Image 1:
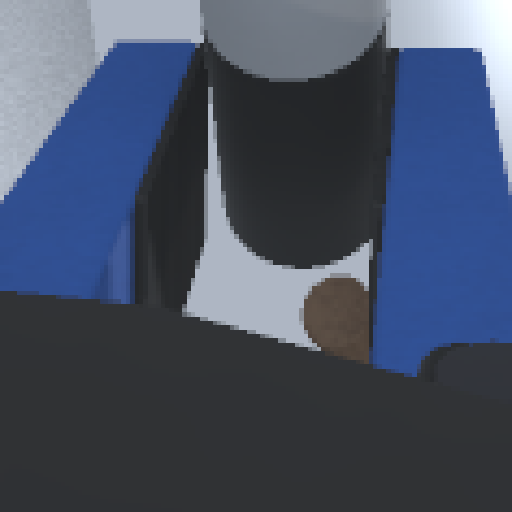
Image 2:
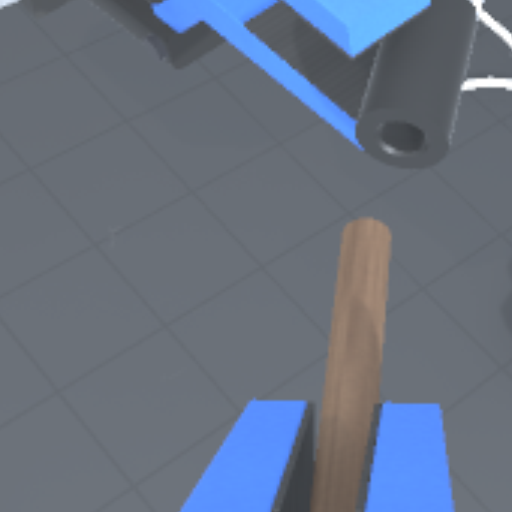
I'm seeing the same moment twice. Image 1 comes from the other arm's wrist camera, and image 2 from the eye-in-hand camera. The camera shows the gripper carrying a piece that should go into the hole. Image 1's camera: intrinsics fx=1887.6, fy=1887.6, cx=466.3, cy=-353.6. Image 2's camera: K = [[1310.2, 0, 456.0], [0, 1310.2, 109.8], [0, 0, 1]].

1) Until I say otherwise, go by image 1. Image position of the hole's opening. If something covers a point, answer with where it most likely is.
(306, 191)

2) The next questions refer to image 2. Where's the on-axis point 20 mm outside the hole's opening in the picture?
(364, 280)

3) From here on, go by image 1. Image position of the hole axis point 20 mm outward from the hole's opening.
(315, 331)

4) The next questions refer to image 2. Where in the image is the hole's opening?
(401, 139)

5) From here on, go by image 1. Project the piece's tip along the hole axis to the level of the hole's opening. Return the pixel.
(331, 201)

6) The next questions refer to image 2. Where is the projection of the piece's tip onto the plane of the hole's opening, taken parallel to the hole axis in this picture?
(395, 129)

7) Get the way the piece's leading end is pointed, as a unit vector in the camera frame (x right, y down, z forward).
[0.01, -0.60, 0.80]

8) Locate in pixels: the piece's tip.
(366, 236)

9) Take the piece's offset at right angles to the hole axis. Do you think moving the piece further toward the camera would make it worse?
Yes

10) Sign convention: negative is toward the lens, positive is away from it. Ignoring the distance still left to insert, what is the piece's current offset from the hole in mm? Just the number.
-2

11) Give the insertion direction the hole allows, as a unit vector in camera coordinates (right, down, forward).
[0.18, -0.75, 0.63]

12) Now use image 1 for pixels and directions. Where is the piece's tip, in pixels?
(336, 311)

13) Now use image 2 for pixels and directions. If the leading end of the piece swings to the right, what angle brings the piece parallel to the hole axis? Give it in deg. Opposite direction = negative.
7

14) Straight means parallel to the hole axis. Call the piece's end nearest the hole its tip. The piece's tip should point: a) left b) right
b

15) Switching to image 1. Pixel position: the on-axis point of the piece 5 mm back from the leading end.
(353, 332)

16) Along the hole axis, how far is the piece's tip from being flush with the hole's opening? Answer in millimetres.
15 mm

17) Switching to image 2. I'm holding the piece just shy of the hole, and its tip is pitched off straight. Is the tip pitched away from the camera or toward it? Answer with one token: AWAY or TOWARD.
AWAY

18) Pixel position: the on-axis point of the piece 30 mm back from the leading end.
(345, 458)

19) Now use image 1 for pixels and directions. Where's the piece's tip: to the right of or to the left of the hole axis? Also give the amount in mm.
right, 2 mm
